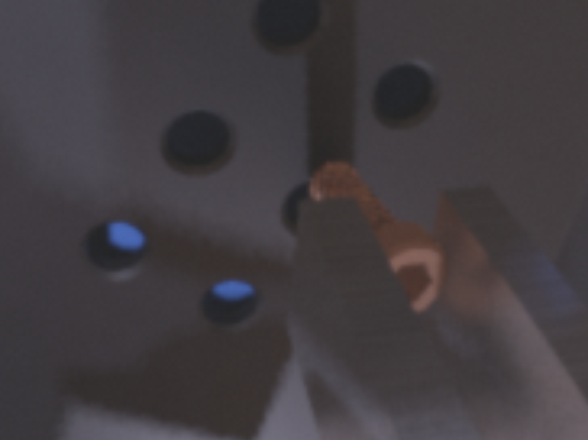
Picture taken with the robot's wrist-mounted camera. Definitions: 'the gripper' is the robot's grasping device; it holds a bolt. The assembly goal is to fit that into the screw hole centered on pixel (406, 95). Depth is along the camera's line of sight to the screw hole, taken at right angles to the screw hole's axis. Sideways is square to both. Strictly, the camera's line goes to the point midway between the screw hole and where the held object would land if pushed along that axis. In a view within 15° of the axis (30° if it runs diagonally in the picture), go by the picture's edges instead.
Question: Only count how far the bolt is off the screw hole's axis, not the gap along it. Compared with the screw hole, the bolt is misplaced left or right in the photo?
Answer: Left
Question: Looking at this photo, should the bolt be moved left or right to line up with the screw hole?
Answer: It should be moved right.
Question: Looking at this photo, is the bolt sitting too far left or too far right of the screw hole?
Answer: It's sitting too far left.
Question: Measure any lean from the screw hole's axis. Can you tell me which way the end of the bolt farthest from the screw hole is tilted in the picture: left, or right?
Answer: Right
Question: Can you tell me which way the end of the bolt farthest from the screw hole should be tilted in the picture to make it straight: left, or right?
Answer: Left
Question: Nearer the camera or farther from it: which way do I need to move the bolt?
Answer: Nearer the camera.
